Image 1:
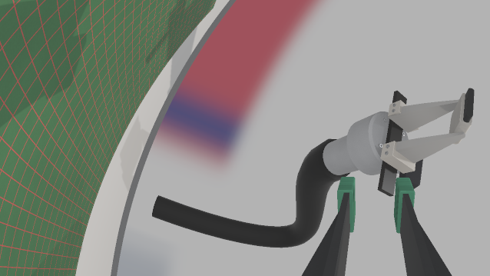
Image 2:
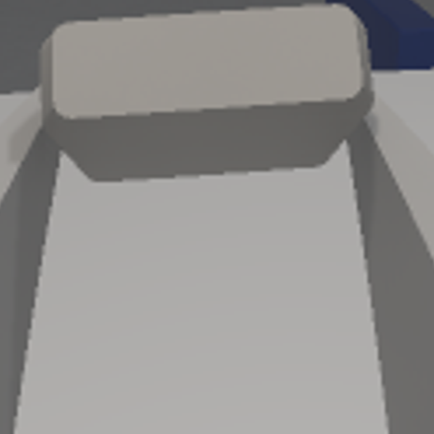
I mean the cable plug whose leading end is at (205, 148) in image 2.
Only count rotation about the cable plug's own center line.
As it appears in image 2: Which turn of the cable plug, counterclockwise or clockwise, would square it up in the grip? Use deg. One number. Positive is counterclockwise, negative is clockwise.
-5

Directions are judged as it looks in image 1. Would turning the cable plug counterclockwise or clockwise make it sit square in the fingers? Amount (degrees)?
5° counterclockwise
